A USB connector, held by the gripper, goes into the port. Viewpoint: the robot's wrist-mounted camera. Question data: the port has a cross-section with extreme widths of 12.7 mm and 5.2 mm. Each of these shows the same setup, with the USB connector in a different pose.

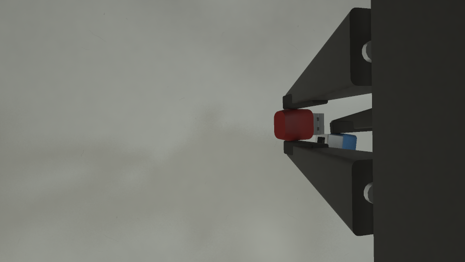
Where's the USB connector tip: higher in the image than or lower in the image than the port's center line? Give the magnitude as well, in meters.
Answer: higher, 0.014 m
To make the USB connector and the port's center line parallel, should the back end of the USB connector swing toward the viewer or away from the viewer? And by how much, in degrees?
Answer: away, 6°
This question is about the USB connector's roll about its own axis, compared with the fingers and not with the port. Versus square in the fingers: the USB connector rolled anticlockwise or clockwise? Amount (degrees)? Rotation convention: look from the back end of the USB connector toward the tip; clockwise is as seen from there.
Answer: 0°
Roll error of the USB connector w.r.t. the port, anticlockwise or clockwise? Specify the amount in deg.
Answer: anticlockwise, 2°

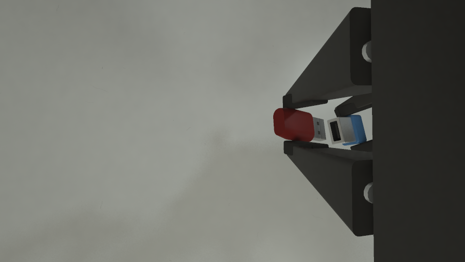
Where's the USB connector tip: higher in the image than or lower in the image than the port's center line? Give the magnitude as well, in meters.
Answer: higher, 0.001 m
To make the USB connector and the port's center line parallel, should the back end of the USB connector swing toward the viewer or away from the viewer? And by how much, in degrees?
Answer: toward, 1°
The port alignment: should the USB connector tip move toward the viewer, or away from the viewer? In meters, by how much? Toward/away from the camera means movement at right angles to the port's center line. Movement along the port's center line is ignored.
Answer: away, 0.006 m
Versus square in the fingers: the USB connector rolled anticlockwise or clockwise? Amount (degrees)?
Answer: anticlockwise, 14°
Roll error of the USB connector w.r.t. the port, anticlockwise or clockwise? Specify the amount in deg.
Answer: anticlockwise, 1°

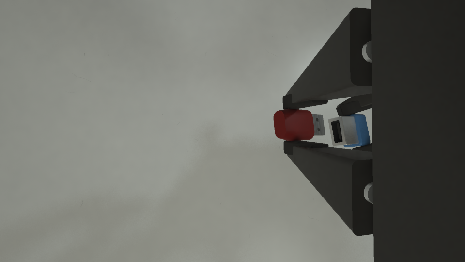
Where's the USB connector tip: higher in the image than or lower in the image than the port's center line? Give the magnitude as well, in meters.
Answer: higher, 0.004 m
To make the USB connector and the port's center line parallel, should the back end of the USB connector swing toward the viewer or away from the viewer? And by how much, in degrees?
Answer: 0°
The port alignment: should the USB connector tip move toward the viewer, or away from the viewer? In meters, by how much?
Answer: toward, 0.004 m
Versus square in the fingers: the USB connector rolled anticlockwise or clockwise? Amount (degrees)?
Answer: anticlockwise, 9°
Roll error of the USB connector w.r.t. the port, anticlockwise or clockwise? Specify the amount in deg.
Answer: clockwise, 1°

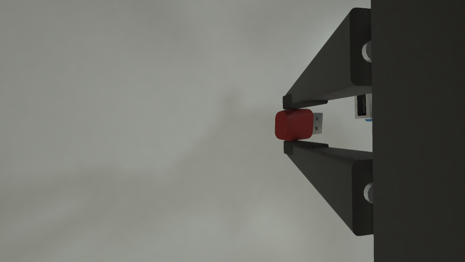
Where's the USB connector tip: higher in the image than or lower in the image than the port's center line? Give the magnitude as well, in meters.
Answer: lower, 0.011 m
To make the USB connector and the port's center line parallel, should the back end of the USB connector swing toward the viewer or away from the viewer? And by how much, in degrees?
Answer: away, 6°
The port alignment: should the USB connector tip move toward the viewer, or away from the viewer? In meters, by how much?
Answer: toward, 0.009 m
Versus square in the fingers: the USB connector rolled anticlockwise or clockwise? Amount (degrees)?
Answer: clockwise, 6°
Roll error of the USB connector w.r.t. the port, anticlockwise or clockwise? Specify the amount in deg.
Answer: clockwise, 7°

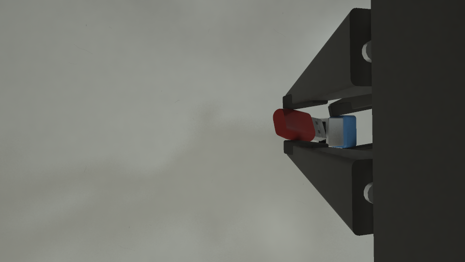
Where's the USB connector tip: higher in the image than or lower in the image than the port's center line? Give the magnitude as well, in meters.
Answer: higher, 0.001 m
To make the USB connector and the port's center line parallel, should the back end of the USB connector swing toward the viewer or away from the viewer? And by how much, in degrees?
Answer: away, 4°
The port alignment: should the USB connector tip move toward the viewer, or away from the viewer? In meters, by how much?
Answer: away, 0.001 m
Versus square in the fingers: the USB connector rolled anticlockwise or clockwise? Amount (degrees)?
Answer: anticlockwise, 23°
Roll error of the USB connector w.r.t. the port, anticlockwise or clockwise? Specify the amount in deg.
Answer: anticlockwise, 23°

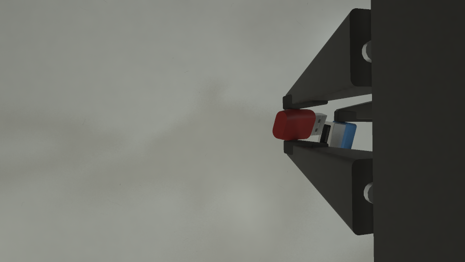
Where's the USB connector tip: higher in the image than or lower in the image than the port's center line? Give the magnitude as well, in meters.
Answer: higher, 0.006 m
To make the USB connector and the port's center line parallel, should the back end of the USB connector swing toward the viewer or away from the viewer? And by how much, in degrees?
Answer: 0°
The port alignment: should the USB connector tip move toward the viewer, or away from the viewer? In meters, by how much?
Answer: away, 0.006 m
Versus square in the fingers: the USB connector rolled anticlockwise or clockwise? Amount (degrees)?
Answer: clockwise, 22°
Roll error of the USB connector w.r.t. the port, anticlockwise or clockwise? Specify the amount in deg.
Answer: clockwise, 10°

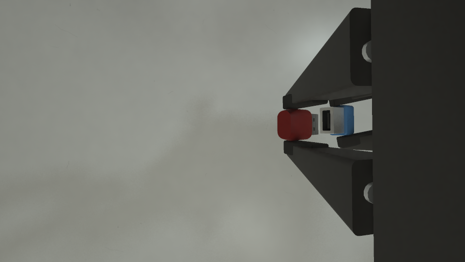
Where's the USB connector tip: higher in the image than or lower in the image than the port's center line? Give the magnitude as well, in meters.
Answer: lower, 0.002 m
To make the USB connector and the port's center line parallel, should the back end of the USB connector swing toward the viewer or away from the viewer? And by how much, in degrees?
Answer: away, 7°
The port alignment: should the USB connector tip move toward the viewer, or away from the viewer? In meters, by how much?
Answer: toward, 0.001 m
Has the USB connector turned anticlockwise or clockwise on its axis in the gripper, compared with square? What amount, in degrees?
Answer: 0°
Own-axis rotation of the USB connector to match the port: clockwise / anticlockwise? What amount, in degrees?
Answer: 0°
